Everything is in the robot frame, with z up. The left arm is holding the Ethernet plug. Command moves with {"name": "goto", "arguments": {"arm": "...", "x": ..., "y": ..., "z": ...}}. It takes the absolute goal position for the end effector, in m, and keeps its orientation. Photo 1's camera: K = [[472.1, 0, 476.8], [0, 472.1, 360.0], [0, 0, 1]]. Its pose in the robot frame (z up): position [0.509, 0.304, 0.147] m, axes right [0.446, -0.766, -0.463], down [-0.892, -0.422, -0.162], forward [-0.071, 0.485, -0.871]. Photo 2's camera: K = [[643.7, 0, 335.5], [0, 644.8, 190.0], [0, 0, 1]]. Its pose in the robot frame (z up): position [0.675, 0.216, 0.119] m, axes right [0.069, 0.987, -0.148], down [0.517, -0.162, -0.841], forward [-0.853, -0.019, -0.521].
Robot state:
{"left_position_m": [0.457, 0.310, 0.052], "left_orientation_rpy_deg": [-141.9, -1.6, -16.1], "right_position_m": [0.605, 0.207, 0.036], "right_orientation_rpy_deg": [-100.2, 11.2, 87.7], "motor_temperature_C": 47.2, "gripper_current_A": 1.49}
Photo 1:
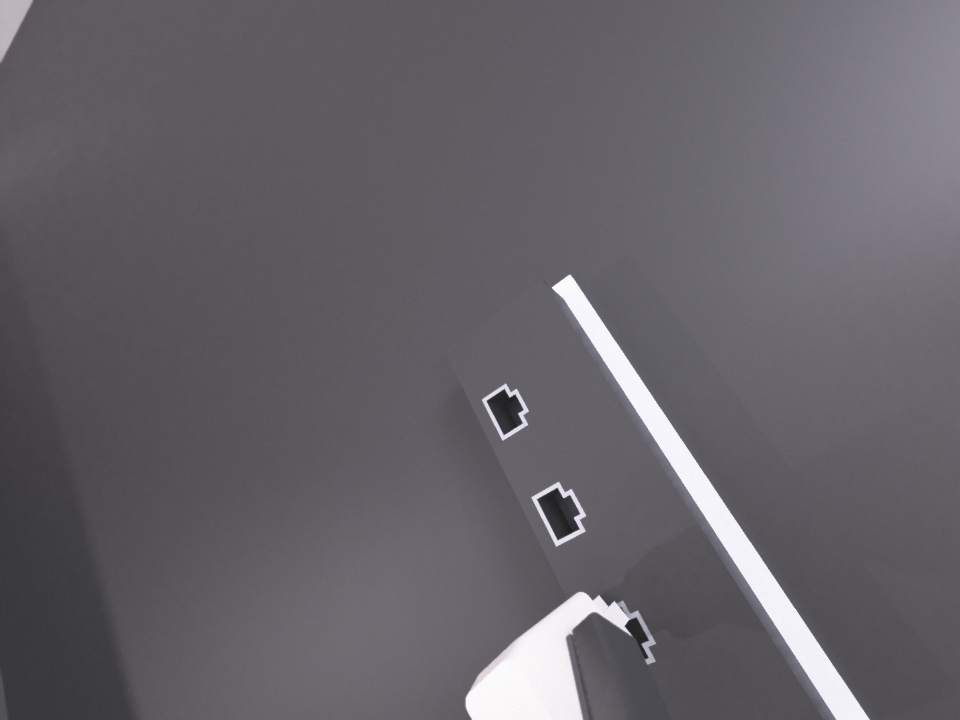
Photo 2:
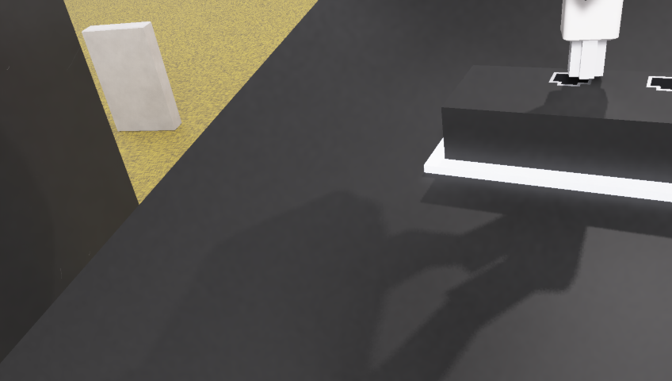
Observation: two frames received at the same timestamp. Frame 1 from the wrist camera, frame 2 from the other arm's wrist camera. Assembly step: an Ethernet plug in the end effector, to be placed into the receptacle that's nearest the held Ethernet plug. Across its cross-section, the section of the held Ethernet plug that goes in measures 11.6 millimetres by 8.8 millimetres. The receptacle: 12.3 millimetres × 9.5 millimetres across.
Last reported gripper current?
1.49 A
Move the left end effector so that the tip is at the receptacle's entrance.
{"name": "goto", "arguments": {"arm": "left", "x": 0.456, "y": 0.306, "z": 0.050}}
